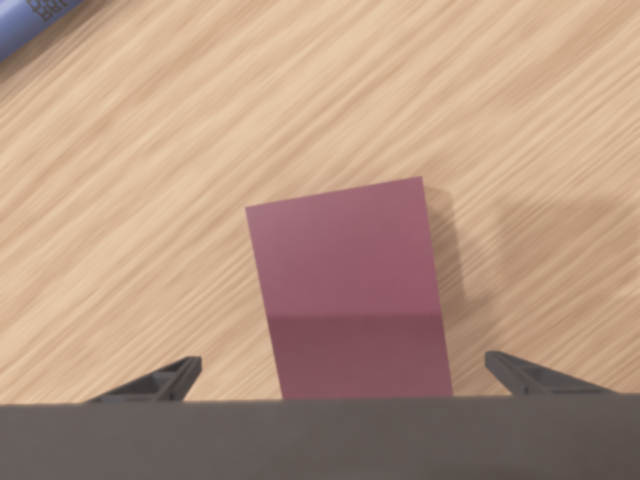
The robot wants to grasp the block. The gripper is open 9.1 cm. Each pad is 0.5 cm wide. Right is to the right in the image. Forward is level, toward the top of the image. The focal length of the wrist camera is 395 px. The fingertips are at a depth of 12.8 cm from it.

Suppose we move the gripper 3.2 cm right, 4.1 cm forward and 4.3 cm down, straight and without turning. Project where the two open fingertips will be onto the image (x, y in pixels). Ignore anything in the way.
(304, 225) and (520, 222)

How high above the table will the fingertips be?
0.8 cm

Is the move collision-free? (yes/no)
no
